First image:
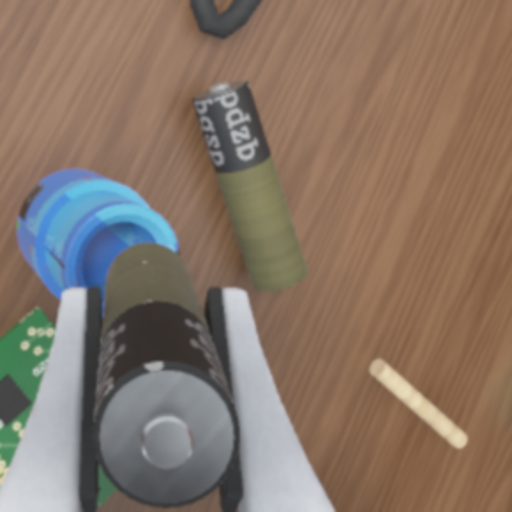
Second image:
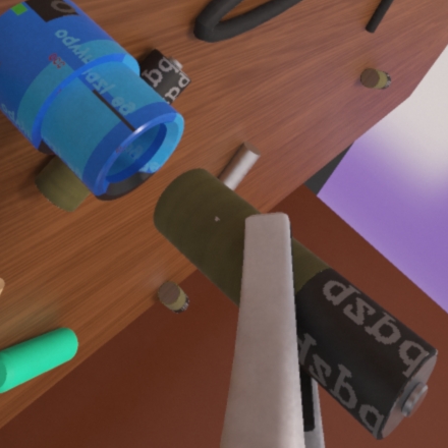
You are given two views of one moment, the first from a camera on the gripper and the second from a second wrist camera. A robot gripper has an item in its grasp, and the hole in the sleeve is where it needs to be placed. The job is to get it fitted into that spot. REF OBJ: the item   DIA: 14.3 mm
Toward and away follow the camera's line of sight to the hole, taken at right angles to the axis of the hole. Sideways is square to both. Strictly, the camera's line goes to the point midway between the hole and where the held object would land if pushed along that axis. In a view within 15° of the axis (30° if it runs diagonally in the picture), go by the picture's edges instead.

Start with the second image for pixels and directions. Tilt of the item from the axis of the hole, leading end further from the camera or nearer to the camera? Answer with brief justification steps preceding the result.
If it were straight, the item would be seen about 74° from end-on
It's seen about 55° from end-on
Its rear end leans 74 - 55 = 19° nearer to the camera, so its leading end points further from the camera
So: further

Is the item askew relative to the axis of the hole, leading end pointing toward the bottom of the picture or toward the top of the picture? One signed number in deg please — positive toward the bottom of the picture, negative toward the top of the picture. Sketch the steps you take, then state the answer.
Leading end at (183, 200)
50 mm back along its center line: (410, 395)
If it were straight, that would be at (395, 412)
The difference has a component of 20.7 px toward the top of the picture
At about 6.95 px/mm, that's 20.7 / 6.95 = 3.0 mm
Its rear end leans asin(3.0 / 50) = 3° that way, so its leading end points toward the bottom of the picture
So: 3
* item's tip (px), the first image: (148, 284)
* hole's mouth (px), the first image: (124, 265)
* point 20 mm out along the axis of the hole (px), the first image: (166, 297)
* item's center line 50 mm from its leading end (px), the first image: (166, 437)
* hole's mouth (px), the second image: (142, 158)
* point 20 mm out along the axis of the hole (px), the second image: (213, 229)
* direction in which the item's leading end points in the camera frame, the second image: [-0.70, -0.41, 0.59]
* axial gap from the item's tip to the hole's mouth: 11.8 mm
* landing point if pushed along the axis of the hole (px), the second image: (142, 159)
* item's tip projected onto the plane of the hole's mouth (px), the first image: (125, 266)
